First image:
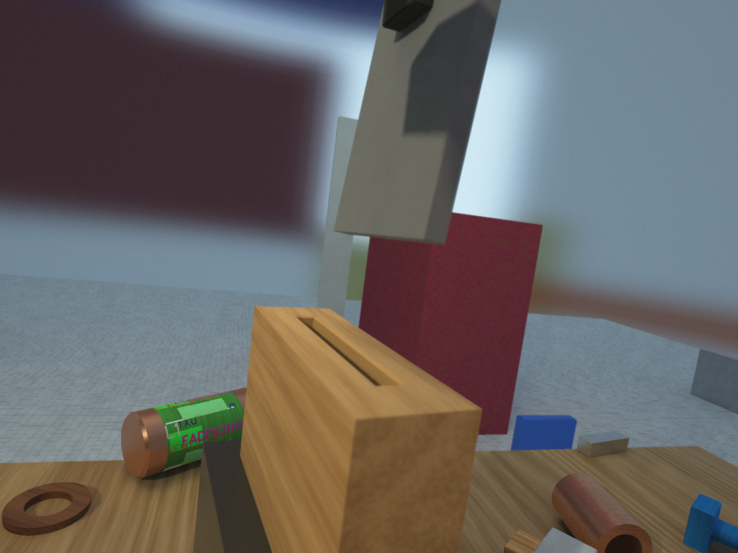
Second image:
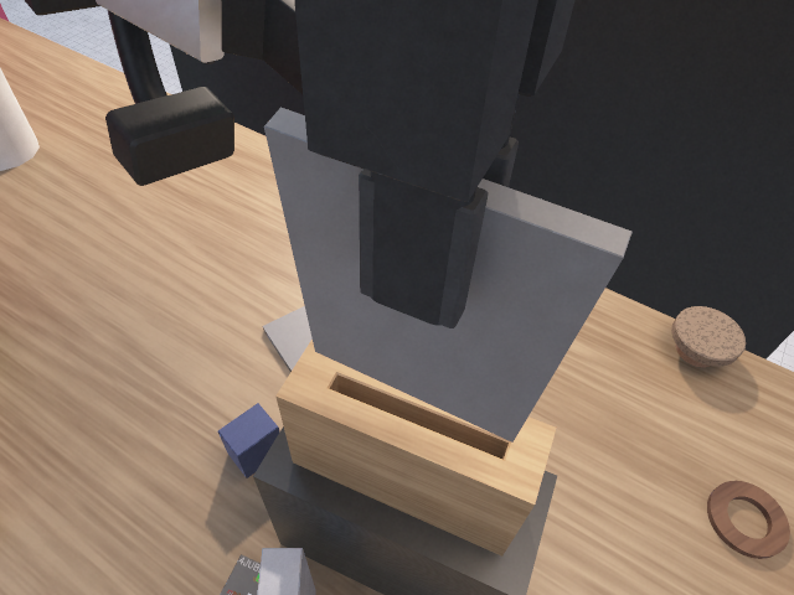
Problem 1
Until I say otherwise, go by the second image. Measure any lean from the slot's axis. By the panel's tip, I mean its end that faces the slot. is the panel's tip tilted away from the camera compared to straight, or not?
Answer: yes

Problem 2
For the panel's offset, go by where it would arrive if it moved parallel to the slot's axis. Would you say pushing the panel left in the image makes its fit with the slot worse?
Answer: Yes

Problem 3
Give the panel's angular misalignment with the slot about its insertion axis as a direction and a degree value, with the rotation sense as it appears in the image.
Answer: clockwise 3 deg

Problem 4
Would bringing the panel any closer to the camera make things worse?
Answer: Yes

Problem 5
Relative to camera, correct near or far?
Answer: Far
